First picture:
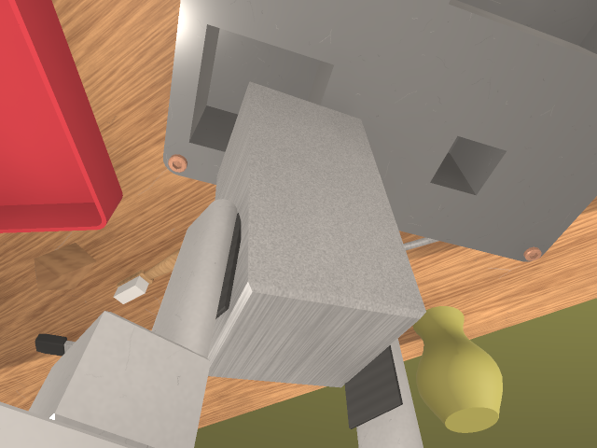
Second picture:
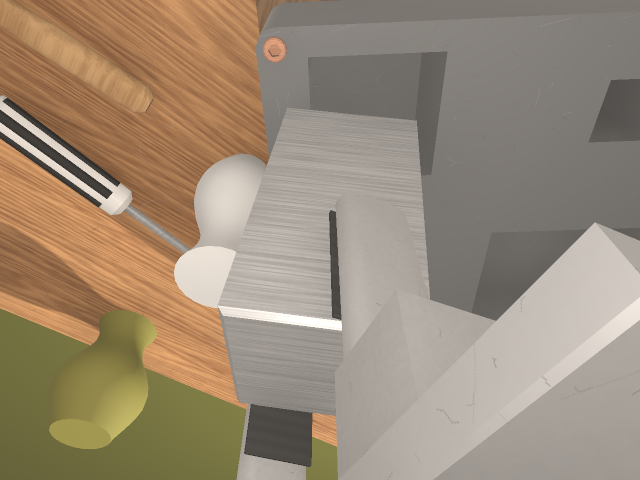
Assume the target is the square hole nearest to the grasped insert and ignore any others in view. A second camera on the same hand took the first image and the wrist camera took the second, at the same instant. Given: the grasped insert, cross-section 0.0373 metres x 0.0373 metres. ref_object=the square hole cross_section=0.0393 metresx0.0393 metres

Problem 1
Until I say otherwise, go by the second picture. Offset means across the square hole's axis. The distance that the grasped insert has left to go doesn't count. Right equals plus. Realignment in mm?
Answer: 11.1 mm
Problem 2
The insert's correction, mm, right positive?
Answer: 11.1 mm
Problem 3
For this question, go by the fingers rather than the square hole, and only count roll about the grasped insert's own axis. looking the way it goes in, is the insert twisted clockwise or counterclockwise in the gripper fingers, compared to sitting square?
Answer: counterclockwise
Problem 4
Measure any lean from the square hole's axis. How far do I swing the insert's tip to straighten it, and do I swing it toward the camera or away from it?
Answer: 6°, away from the camera
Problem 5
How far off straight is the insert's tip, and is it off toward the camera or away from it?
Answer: 6°, toward the camera
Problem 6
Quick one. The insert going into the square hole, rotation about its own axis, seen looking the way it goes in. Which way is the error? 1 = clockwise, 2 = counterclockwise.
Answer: 1
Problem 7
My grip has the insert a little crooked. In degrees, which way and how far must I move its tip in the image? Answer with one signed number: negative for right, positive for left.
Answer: 8°
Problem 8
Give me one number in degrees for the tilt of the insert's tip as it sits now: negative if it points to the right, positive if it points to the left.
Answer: -8°
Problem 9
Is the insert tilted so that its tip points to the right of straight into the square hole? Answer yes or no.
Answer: yes
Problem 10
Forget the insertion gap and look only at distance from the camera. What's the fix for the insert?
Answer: Move it toward the camera.
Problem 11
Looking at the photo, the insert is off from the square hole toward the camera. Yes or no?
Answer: No
